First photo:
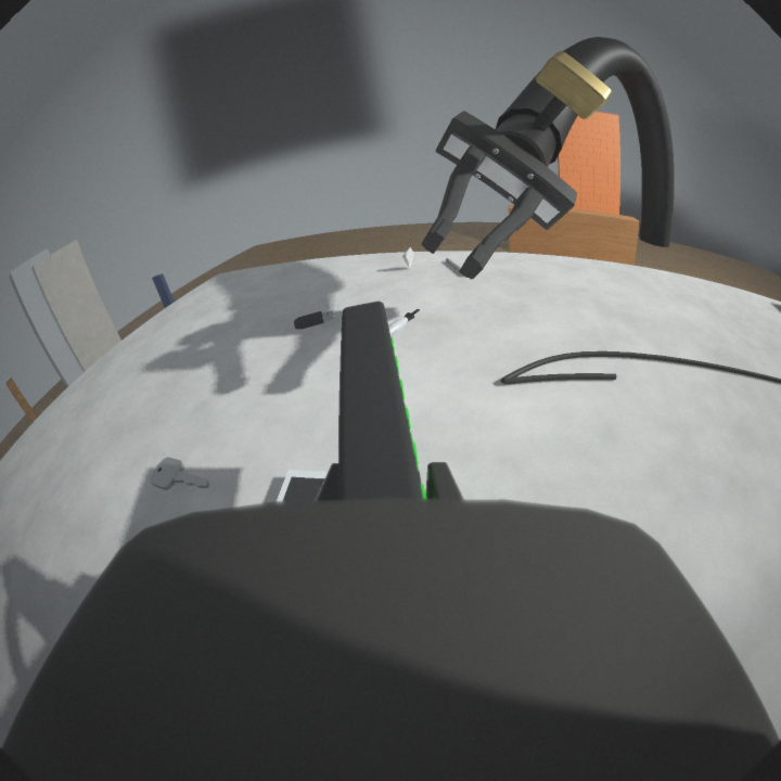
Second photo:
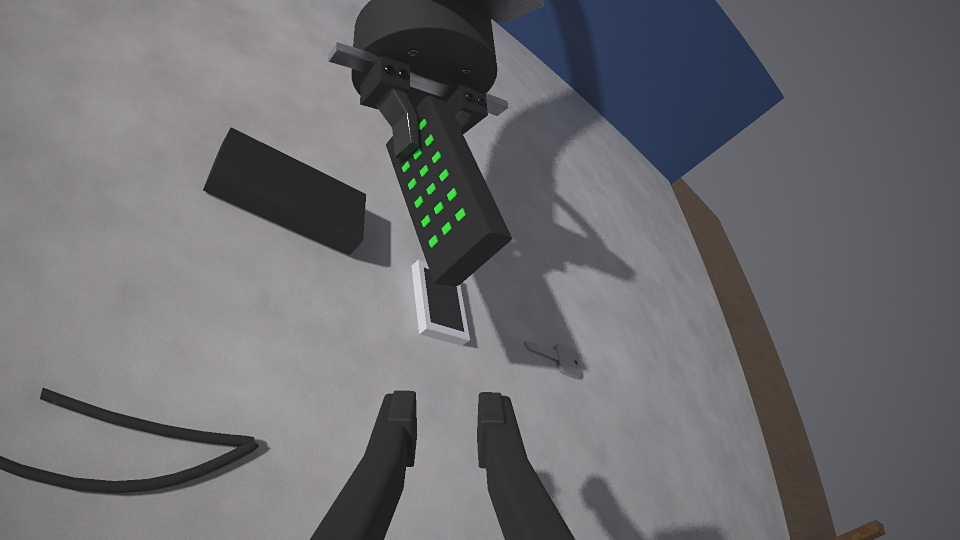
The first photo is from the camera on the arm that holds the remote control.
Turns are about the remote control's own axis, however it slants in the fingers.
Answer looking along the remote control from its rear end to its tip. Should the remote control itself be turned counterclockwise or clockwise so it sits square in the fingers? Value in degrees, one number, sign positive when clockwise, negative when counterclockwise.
8

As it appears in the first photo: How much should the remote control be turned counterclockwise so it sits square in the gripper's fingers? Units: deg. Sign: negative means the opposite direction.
-8

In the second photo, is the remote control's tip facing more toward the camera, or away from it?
Toward

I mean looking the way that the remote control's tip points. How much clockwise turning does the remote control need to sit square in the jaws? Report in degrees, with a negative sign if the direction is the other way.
8

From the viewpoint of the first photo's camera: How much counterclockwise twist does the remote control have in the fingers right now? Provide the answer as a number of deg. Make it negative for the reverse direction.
8
